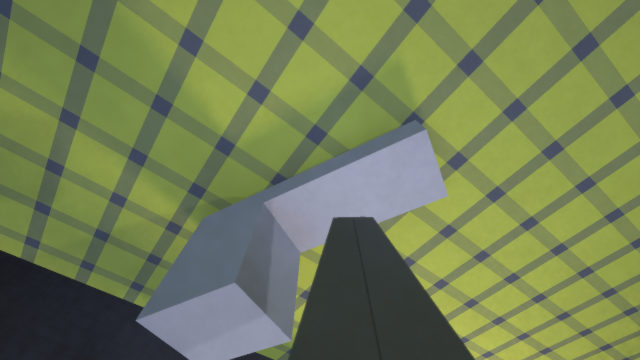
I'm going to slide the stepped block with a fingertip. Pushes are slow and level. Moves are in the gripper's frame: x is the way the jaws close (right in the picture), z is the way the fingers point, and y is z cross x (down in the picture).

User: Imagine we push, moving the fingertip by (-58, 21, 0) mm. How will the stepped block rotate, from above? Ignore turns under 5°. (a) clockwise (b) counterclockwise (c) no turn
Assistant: b
